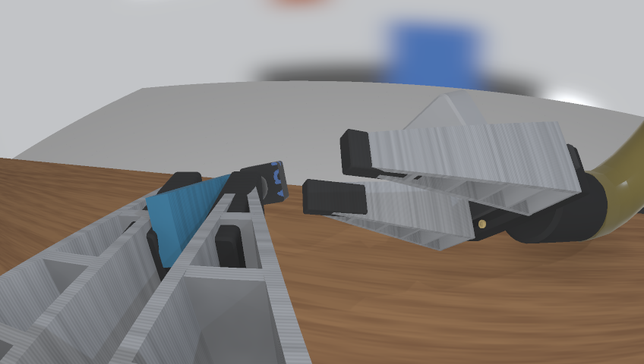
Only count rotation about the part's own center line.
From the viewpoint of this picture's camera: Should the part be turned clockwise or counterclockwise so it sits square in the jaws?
clockwise

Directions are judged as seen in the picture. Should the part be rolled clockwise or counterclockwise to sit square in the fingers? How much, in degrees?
clockwise, 10.7°

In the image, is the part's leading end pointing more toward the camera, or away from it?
away
